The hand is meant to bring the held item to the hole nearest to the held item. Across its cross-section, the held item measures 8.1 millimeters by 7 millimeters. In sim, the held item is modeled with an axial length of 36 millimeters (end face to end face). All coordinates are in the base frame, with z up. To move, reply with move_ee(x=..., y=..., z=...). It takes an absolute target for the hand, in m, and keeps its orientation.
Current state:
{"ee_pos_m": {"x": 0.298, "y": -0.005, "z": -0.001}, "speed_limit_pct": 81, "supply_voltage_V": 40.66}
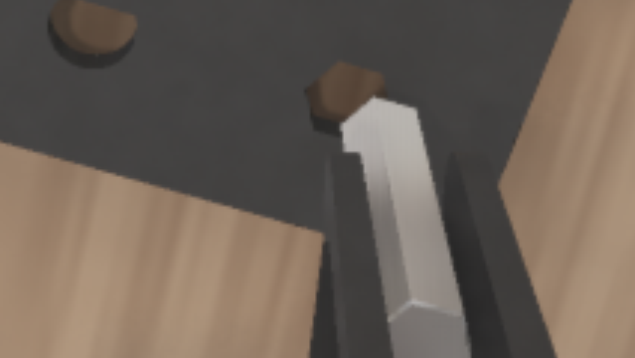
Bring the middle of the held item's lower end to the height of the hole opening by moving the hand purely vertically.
move_ee(x=0.298, y=-0.005, z=-0.007)
